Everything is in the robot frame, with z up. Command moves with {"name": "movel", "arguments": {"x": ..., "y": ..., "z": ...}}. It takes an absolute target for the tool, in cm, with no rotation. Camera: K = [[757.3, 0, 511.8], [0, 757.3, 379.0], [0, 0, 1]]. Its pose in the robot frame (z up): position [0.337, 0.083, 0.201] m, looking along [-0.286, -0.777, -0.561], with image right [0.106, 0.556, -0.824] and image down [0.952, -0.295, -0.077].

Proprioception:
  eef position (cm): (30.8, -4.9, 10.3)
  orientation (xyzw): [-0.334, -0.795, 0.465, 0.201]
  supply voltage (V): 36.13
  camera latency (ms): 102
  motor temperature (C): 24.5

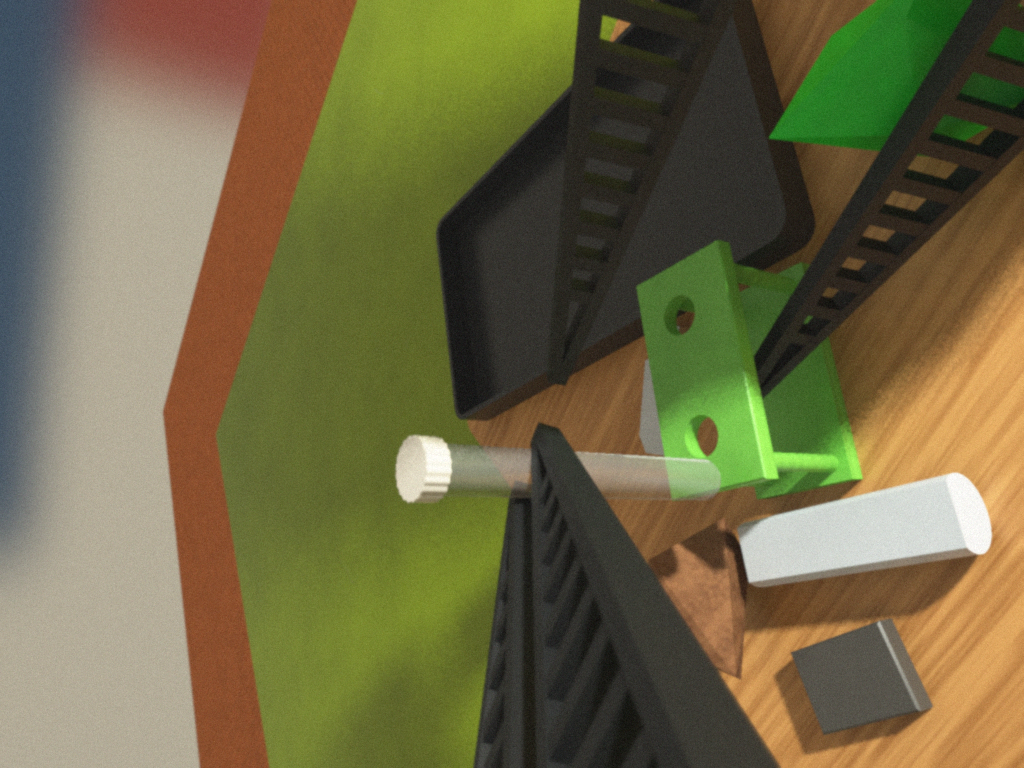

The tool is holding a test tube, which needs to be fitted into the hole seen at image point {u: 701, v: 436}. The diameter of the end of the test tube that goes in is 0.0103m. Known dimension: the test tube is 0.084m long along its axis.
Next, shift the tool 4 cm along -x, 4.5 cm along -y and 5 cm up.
{"name": "movel", "arguments": {"x": 26.8, "y": -9.4, "z": 15.3}}
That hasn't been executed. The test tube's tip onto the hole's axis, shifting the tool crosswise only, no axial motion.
{"name": "movel", "arguments": {"x": 29.5, "y": -5.5, "z": 10.3}}
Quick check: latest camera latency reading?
102 ms
